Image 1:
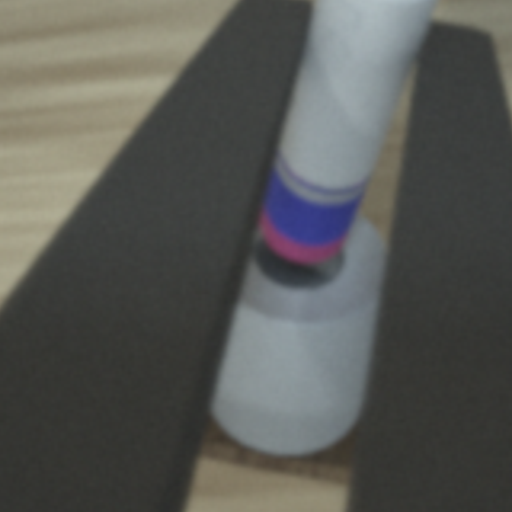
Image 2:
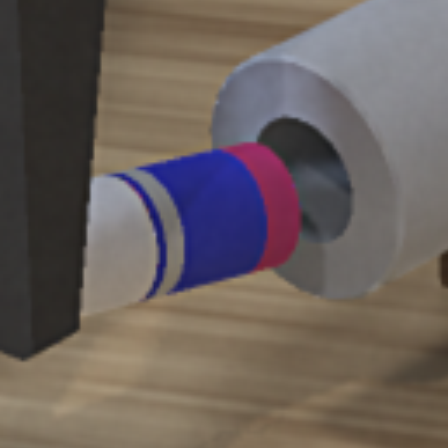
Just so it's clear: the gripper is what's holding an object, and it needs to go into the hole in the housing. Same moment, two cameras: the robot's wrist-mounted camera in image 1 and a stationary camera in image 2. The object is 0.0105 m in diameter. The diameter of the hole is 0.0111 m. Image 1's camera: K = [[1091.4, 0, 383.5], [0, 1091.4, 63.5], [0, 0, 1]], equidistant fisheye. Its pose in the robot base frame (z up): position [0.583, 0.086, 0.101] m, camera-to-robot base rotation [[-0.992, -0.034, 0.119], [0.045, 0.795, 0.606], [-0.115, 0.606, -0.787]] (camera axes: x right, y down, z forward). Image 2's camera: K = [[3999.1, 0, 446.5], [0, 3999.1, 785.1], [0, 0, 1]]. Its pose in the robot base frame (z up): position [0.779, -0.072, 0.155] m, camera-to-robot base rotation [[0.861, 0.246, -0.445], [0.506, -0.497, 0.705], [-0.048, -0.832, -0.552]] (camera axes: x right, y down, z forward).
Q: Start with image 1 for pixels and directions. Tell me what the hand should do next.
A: Tilt the object's tail end 6° left and 9° away from the camera, pivoting on its tip. Then push it straight in.
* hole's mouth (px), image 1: (299, 254)
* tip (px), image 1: (304, 225)
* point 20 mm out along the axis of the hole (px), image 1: (313, 132)
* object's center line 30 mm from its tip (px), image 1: (357, 58)
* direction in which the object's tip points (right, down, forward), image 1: [-0.23, 0.65, 0.72]
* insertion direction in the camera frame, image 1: [-0.13, 0.78, 0.62]
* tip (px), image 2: (262, 204)
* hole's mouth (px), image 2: (303, 180)
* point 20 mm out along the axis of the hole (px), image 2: (135, 268)
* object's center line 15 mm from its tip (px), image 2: (120, 239)
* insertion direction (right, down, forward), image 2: [0.65, -0.45, 0.62]
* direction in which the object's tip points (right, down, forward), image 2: [0.74, -0.28, 0.62]
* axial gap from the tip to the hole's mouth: 4.9 mm
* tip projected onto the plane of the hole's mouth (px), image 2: (302, 183)
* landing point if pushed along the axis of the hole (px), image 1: (301, 253)
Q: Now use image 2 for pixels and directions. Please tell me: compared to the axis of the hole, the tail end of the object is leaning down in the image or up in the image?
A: up
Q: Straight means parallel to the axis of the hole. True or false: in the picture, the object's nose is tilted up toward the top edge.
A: False
